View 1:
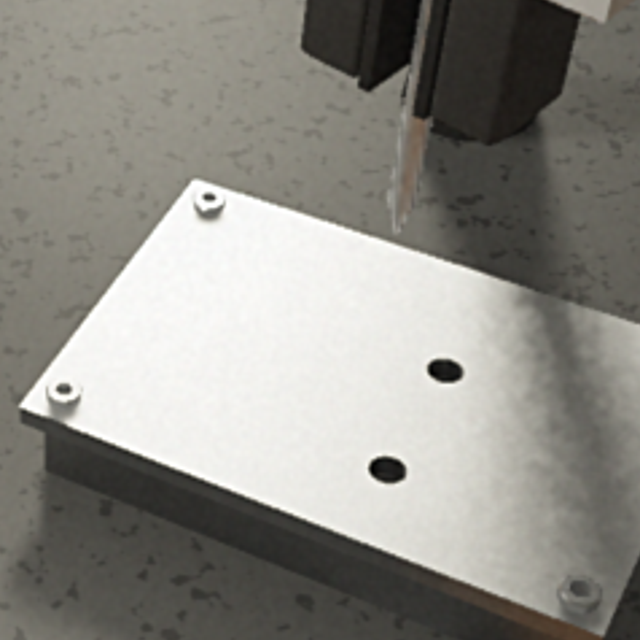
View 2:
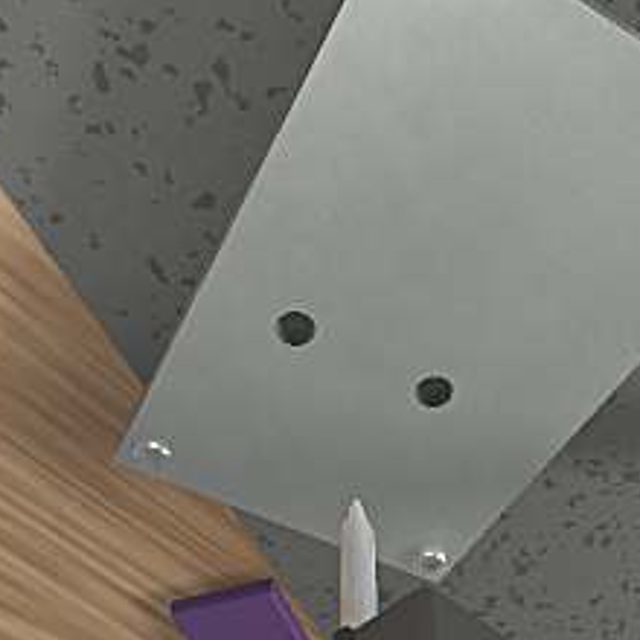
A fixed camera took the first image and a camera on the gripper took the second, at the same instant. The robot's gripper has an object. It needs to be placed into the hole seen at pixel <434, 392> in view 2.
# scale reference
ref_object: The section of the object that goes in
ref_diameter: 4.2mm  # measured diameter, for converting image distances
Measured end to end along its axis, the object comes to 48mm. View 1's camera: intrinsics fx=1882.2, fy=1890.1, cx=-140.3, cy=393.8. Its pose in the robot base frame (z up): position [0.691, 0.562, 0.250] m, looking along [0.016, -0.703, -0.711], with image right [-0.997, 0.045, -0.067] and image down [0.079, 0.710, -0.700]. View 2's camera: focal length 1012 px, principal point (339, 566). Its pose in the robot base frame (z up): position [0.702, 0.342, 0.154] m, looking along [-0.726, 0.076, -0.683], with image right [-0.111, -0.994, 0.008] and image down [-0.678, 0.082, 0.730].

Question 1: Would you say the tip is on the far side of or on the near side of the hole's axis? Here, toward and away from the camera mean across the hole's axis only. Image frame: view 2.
near side
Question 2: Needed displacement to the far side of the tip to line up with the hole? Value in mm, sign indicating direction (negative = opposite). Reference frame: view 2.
17.1
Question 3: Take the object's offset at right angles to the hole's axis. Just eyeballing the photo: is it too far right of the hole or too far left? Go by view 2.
It's too far left.
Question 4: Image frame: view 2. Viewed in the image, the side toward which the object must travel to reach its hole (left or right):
Right
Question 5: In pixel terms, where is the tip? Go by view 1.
(396, 232)
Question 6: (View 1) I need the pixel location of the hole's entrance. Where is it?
(445, 370)
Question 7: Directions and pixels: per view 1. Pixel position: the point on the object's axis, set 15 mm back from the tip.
(410, 154)
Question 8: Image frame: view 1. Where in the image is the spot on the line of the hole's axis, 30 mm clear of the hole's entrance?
(473, 237)
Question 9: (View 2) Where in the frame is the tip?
(356, 500)
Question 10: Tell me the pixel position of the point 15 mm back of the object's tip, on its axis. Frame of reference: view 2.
(358, 588)
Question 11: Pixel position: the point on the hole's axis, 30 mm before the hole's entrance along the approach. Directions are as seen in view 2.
(448, 516)
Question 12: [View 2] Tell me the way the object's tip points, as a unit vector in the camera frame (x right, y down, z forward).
[0.00, -0.73, 0.68]
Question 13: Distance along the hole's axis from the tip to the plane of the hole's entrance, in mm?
43.3 mm
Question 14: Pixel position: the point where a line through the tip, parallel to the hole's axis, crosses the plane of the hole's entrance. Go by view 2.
(350, 311)
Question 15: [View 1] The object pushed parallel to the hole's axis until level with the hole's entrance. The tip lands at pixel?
(361, 430)
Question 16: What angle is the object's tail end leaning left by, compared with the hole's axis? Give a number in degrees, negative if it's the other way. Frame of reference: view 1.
0
